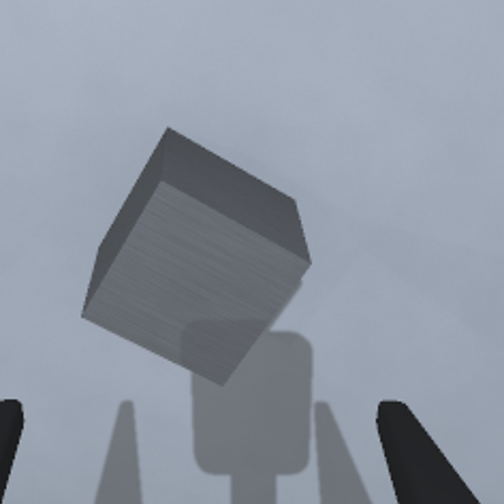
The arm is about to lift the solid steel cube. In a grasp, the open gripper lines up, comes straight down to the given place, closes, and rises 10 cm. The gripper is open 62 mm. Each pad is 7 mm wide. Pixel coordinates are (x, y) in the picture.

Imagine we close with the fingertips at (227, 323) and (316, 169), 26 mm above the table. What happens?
A finger hits the solid steel cube on the way in.
